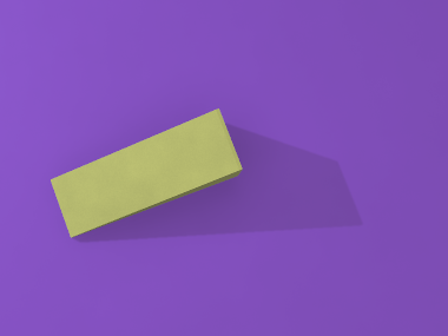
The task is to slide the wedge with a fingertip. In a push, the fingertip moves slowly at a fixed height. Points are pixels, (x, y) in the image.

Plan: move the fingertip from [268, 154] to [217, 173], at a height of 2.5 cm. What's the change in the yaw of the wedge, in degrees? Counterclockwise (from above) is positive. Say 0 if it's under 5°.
-9
